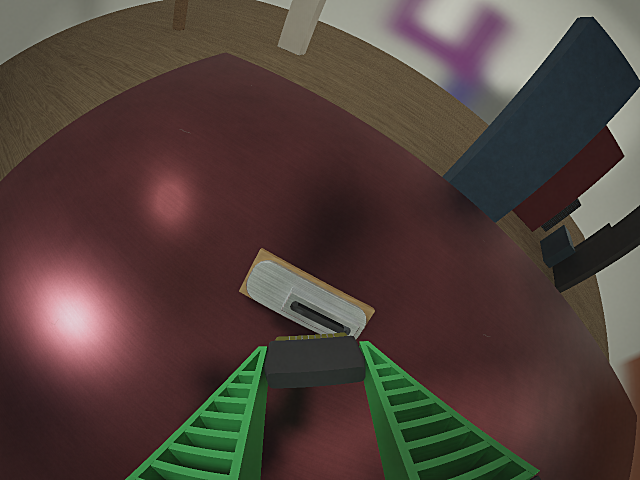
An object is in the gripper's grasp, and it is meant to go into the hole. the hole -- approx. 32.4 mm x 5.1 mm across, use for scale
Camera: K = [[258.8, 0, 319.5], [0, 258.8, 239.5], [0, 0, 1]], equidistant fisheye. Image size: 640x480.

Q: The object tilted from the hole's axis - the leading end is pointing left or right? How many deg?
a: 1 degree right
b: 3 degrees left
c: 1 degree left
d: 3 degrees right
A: b
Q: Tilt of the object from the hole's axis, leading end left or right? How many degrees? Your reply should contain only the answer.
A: 3 degrees left
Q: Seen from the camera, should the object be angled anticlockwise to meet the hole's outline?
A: No
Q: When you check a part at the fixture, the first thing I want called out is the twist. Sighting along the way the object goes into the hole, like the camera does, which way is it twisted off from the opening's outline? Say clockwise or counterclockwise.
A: counterclockwise
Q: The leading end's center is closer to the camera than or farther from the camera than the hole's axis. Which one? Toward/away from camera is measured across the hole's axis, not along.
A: Farther
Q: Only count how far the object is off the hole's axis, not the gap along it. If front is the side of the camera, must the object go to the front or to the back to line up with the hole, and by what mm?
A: To the front, 4.7 mm.
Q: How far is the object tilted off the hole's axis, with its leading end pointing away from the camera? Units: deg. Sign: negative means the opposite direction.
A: 0
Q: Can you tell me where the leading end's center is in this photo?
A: x=311, y=339
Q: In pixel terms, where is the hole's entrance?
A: x=321, y=319
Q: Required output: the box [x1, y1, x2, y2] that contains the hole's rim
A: [290, 301, 350, 335]
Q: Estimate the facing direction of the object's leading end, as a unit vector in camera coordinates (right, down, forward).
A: [-0.09, -0.09, 0.99]
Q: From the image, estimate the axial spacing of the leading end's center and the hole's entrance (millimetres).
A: 11.6
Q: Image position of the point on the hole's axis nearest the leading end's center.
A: x=321, y=329
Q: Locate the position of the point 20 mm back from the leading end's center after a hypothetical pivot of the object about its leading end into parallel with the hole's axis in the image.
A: x=311, y=362
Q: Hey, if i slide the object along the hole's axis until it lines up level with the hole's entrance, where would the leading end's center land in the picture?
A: x=311, y=328
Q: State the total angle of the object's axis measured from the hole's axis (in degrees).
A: 3
